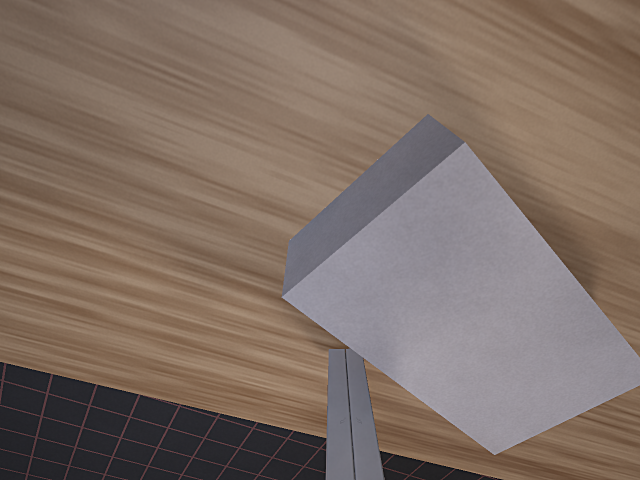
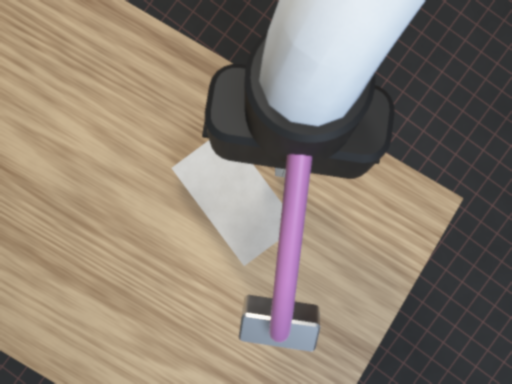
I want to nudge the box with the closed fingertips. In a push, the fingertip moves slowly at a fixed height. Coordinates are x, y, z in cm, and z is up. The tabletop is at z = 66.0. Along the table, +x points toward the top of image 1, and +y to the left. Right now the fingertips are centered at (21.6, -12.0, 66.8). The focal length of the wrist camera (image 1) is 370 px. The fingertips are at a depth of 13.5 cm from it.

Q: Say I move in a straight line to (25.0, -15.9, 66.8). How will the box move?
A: It slides along with almost no turn.
